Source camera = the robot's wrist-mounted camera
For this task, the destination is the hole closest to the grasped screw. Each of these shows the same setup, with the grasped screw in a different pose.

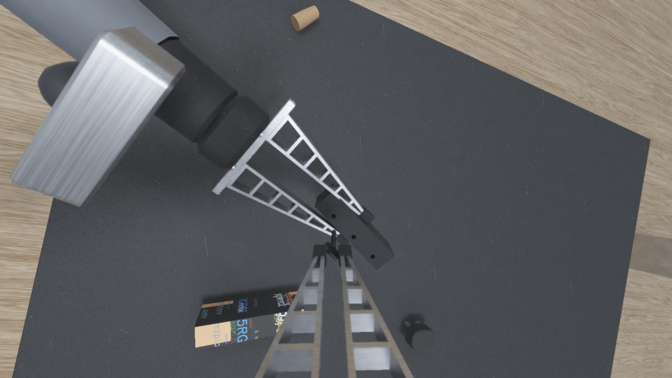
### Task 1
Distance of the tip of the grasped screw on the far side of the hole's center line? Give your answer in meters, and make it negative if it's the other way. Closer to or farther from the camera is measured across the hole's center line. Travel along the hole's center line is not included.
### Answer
0.0028
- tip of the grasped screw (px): (333, 231)
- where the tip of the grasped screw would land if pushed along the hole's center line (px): (333, 219)

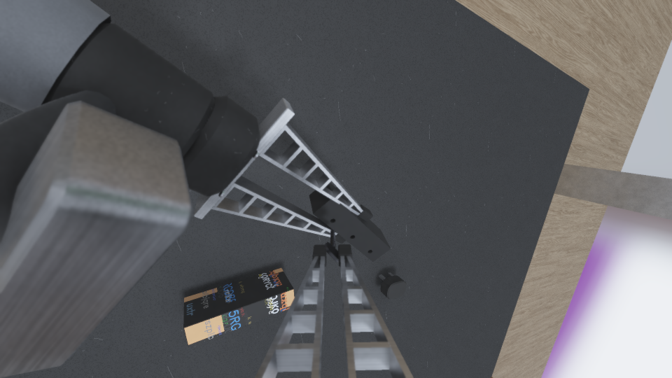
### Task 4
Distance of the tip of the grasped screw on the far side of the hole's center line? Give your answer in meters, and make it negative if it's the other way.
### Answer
0.0015
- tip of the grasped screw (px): (332, 231)
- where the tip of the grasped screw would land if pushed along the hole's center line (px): (330, 223)

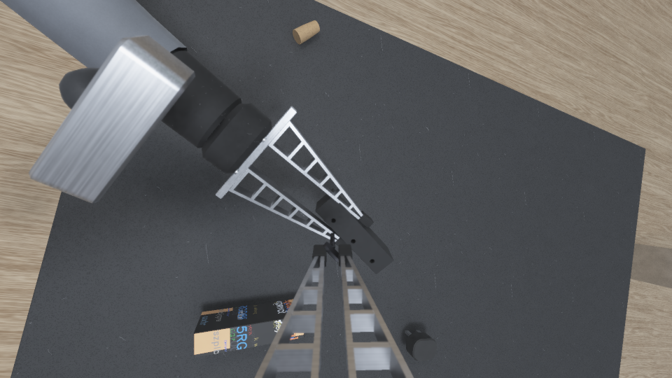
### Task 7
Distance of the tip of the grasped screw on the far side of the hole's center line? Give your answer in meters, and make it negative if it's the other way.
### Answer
0.0011
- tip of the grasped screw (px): (332, 234)
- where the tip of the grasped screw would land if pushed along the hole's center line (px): (332, 221)

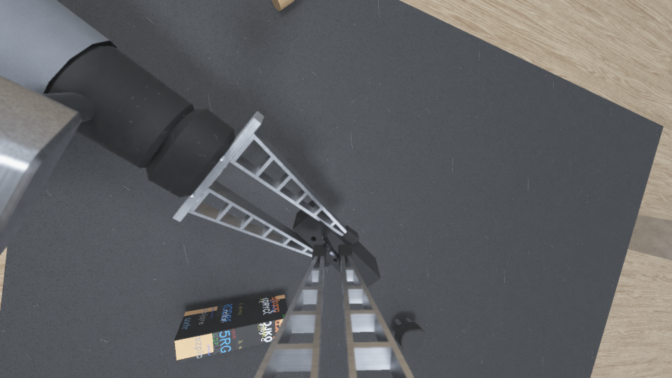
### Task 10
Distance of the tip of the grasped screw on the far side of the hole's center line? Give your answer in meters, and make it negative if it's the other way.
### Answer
-0.0034
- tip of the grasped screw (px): (324, 236)
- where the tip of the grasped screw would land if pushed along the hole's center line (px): (324, 236)

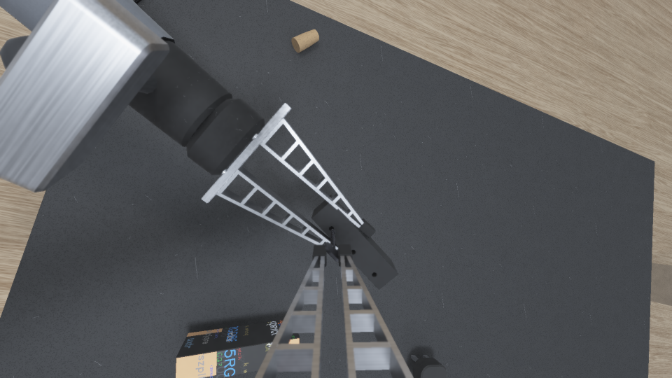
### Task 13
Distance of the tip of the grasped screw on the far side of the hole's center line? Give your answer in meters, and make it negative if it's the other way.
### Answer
-0.0005
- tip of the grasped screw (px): (332, 231)
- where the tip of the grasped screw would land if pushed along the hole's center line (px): (332, 228)
